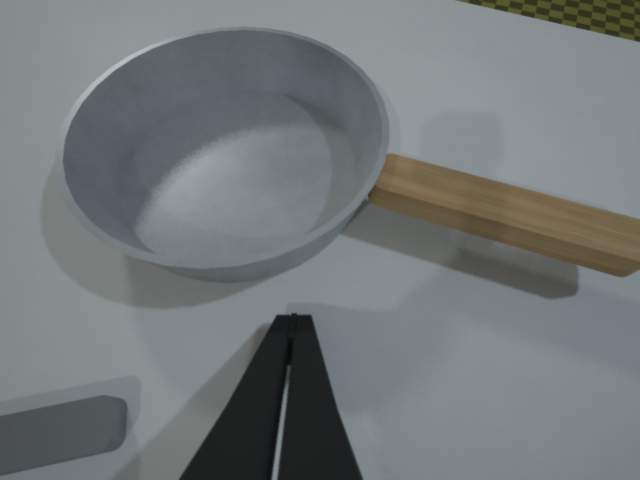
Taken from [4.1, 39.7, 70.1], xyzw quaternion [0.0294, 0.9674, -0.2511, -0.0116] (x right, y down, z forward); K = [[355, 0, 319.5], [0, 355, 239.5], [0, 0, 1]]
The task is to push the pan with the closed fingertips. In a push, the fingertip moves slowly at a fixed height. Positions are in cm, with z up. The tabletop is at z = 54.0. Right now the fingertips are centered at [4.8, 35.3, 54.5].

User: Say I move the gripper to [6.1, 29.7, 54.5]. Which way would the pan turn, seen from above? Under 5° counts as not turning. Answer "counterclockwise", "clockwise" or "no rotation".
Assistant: no rotation
